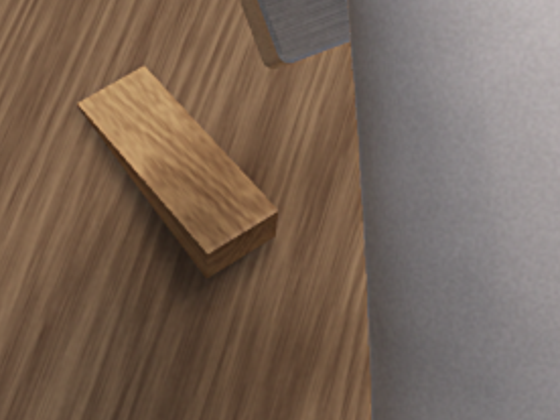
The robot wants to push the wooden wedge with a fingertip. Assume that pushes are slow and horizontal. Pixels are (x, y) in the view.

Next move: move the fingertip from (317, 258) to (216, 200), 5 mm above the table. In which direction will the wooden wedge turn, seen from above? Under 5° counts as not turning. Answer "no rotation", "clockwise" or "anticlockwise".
no rotation
